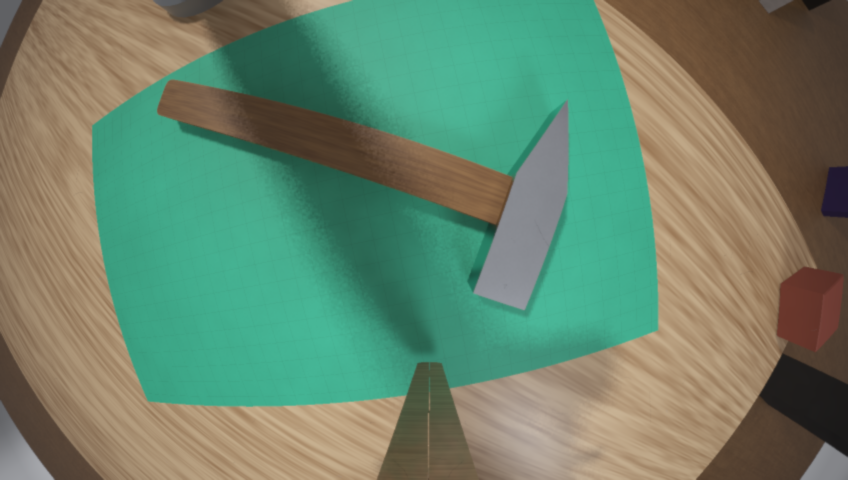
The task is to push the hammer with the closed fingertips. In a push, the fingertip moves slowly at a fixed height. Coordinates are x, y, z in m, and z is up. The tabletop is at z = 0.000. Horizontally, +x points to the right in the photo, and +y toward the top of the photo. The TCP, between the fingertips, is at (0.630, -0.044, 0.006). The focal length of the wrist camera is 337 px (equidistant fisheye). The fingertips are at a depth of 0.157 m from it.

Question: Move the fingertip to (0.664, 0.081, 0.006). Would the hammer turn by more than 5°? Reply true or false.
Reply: true
